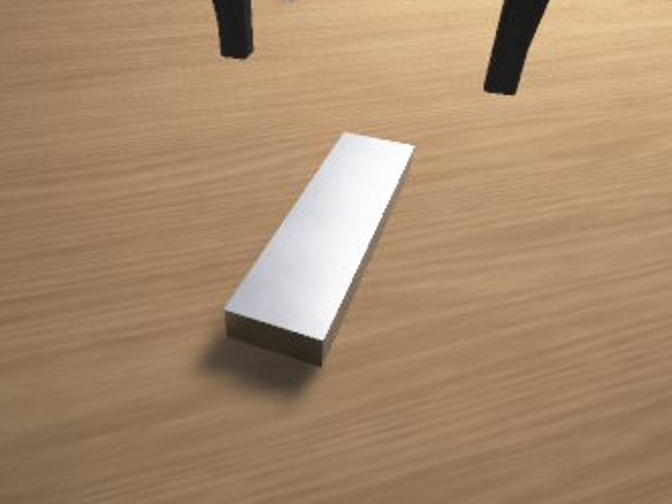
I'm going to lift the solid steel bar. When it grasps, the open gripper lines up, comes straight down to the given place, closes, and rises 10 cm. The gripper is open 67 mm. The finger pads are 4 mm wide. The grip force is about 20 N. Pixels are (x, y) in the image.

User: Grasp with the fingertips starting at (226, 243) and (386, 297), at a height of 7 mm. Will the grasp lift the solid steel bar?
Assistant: Yes
